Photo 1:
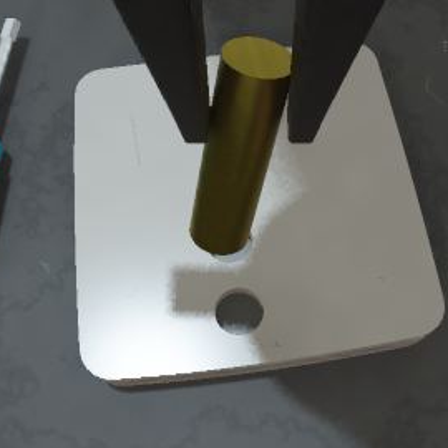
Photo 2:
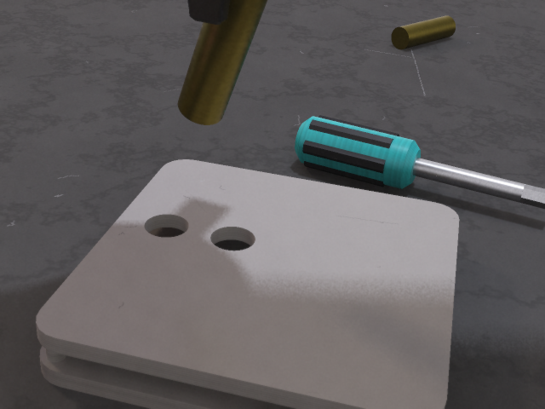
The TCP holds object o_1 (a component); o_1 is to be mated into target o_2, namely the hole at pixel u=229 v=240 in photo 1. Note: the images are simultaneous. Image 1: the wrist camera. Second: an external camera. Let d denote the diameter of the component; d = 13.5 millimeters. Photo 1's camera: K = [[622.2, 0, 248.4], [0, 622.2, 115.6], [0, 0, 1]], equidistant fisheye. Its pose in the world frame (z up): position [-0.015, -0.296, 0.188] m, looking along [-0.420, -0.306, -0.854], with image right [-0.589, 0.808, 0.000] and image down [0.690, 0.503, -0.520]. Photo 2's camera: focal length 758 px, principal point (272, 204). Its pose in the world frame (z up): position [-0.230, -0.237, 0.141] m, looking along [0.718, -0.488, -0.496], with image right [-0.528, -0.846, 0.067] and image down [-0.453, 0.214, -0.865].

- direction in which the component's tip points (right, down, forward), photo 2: [-0.32, 0.63, 0.71]
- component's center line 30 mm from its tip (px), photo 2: (230, 24)
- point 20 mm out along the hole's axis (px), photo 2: (235, 180)
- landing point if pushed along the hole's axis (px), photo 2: (198, 226)
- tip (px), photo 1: (219, 232)
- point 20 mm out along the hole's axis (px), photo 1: (227, 214)
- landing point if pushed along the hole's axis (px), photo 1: (225, 280)
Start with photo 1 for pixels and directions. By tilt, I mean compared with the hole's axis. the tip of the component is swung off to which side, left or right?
left
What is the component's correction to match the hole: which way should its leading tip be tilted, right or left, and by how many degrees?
Right, 13 degrees
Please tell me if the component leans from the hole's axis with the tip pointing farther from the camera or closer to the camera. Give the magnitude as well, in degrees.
closer, 20°
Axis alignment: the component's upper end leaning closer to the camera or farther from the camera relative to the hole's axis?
farther
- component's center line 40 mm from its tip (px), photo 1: (251, 89)
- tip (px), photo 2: (200, 108)
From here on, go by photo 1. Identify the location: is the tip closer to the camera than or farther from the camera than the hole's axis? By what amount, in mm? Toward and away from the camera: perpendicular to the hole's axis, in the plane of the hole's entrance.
closer, 12 mm
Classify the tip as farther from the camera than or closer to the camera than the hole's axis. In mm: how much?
closer, 12 mm
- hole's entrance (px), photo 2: (232, 238)
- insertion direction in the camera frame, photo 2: [-0.07, 0.87, 0.50]
